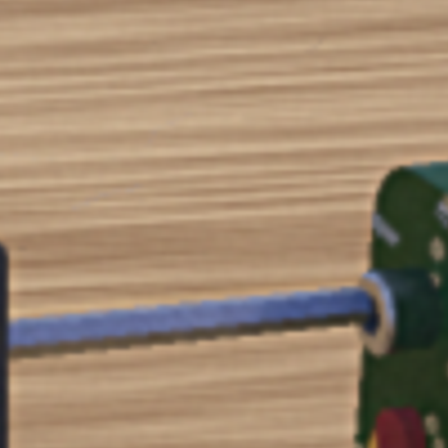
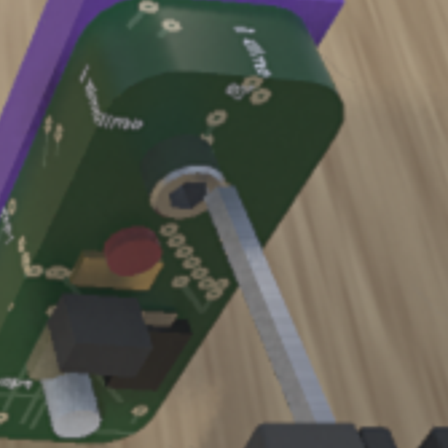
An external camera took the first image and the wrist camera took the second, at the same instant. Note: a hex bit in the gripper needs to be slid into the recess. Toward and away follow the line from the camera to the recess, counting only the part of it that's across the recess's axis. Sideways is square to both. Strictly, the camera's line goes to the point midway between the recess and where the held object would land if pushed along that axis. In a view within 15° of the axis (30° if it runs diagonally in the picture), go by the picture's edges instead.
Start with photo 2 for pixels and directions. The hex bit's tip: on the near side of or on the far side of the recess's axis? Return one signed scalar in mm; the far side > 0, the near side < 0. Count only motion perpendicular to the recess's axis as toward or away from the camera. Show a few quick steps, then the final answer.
Photo 2: tip at (220, 196), recess at (188, 195)
Photo 1: tip at (363, 305), recess at (369, 314)
Let g be the gap along the axis, d the offset away from photo 2's camera, and s the offset to the right in photo 2
s ≈ 2.5 mm
In photo 2 it looks 1.1 mm out along the axis: 0.74 g + 0.67 d - 0.01 s = 1.1
In photo 1 it looks -0.8 mm across the axis (down is positive): 0.98 d - 0.21 s = -0.8
Solving: g = 1.8 mm, d = -0.3 mm
Final answer: -0.3

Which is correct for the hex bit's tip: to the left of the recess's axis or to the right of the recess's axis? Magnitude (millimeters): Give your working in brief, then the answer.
Tip at (220, 196), recess at (188, 195)
Gap along the axis ≈ 1.7 mm
Pushed straight in, it lands at (215, 183)
Its miss has a component of 29.3 px right
Scale that way ≈ 11.65 px/mm
Offset = 29.3 / 11.65 = 2.5 mm
Final answer: 2.5 mm right

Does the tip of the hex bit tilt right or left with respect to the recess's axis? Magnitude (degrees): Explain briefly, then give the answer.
Tip at (220, 196)
20 mm back along its center line: (288, 357)
If it were straight, that would be at (284, 362)
The difference has a component of 4.8 px right
At about 13.12 px/mm, that's 4.8 / 13.12 = 0.4 mm
Its rear end leans asin(0.4 / 20) = 1° that way, so its tip points left
Final answer: 1 degree left

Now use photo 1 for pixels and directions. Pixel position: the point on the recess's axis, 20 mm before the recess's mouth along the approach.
(142, 343)

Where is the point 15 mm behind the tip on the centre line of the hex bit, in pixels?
(192, 322)

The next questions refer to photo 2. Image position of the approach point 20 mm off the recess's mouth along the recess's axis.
(248, 358)

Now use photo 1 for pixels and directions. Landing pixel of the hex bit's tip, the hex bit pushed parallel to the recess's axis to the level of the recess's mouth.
(382, 302)

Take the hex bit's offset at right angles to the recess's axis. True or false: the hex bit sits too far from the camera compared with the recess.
False

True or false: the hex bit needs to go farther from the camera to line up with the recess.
True

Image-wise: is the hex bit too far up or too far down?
Too far up
